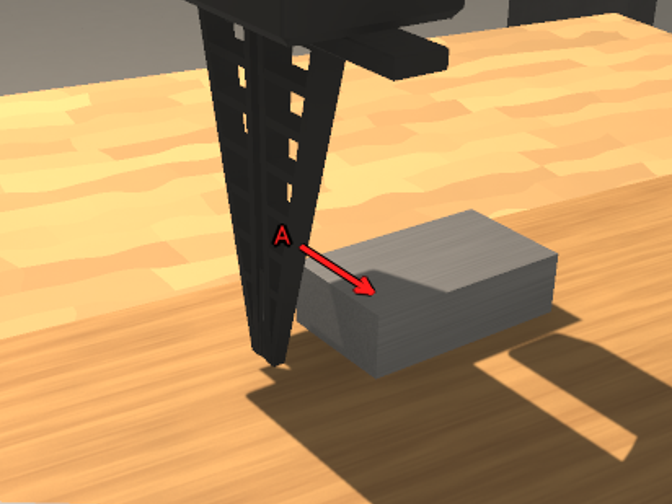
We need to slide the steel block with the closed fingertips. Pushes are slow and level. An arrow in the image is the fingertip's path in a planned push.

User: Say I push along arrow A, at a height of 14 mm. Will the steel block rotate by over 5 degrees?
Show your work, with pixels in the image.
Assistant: The push goes from (302, 247) to (371, 291).
In the image, it goes mostly right.
The center of mass is at (427, 287). Projected to the push's height, it's at (427, 281).
The push's line passes below the center of mass.
Pushing right, below the center of mass, turns it counterclockwise.
Answer: Yes
